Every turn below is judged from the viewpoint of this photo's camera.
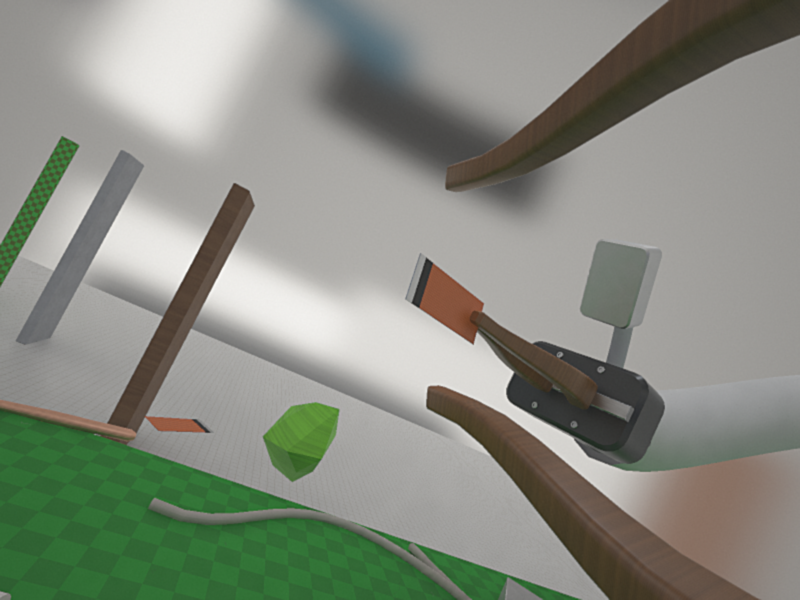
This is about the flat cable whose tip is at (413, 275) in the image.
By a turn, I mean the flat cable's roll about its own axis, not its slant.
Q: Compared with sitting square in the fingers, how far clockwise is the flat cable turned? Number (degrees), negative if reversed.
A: -17
